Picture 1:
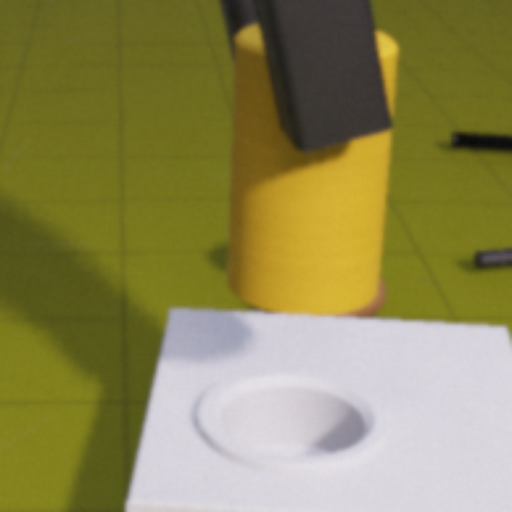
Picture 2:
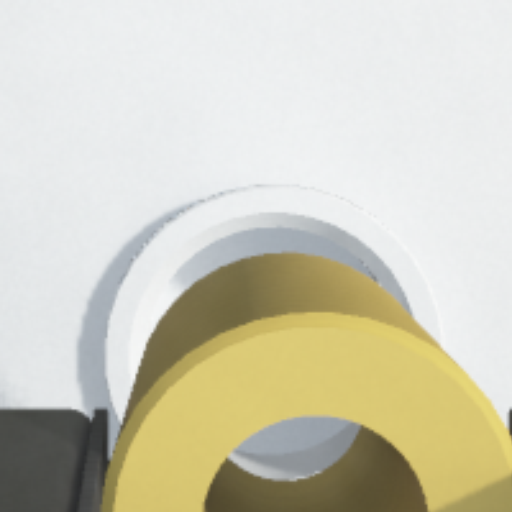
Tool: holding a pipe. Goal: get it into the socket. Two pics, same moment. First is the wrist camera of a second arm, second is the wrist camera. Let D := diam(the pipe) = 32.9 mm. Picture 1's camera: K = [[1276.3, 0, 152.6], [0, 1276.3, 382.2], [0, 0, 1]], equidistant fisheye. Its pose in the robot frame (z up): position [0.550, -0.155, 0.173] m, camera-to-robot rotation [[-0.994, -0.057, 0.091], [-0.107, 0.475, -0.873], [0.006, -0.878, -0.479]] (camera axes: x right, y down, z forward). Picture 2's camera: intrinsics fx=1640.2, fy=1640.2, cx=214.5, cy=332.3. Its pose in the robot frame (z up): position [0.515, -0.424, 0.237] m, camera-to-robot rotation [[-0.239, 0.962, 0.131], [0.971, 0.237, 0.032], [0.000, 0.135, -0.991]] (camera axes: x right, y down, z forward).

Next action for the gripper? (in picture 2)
It's lined up and straight, so guide it straight in.
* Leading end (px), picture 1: (302, 283)
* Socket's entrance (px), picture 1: (293, 413)
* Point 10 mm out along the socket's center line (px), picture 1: (296, 375)
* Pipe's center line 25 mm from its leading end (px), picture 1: (309, 174)
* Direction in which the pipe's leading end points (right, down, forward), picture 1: [-0.01, 0.88, 0.48]
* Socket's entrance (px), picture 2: (273, 357)
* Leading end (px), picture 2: (284, 402)
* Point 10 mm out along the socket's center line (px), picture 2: (276, 369)
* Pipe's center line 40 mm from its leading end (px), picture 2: (304, 484)
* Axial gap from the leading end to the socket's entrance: 32.7 mm
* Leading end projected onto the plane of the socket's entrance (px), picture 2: (274, 357)
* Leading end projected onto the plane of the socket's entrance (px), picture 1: (293, 413)
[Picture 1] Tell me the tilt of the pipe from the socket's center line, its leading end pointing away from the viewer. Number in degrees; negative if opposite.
0
